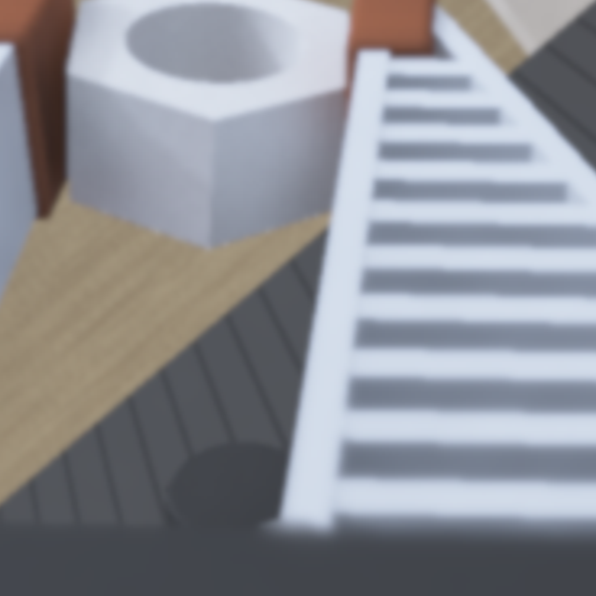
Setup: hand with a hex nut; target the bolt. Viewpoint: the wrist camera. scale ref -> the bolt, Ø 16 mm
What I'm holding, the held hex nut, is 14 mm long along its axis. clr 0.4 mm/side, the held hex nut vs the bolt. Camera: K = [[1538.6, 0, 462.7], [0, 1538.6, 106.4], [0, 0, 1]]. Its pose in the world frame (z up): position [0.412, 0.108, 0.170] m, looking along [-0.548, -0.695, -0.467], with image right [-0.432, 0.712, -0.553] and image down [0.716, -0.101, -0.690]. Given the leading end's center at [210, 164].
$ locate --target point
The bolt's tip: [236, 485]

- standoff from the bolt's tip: 42.3 mm
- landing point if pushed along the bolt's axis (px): [235, 491]
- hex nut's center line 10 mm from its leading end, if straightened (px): [203, 74]
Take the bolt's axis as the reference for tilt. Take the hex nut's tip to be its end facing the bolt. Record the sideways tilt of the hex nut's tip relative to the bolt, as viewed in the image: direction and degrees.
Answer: Left, 6°
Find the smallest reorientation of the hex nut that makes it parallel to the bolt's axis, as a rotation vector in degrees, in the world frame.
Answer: [5, 3, 0]
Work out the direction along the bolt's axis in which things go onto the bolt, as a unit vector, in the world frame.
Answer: [0.37, -0.43, -0.82]
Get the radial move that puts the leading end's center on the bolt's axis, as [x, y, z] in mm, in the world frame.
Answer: [-0.8, -0.6, -0.1]
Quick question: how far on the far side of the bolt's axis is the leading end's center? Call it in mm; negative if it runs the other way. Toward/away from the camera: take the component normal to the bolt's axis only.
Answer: -1.0
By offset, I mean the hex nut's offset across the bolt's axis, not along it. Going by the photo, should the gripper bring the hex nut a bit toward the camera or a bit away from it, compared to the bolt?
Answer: A bit away from the camera, 1.0 mm.
